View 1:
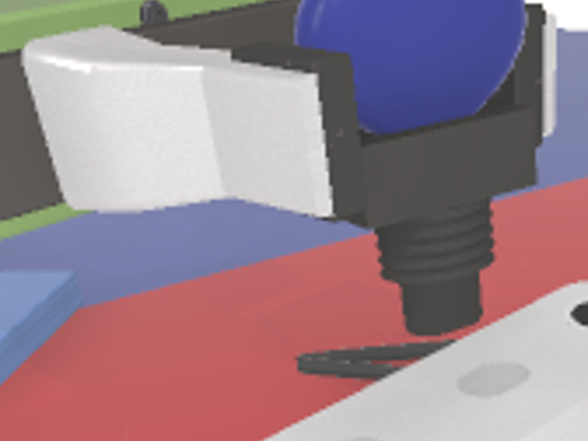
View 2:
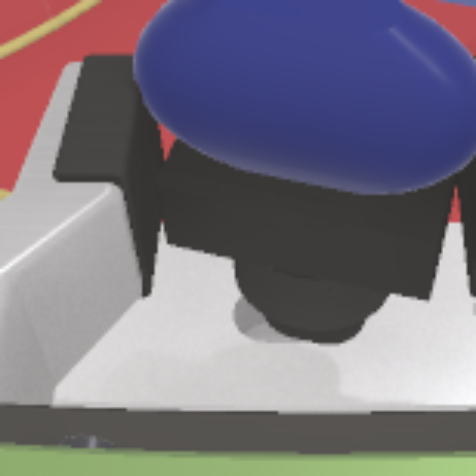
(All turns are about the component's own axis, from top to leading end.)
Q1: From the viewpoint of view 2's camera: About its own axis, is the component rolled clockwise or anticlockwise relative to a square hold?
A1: clockwise
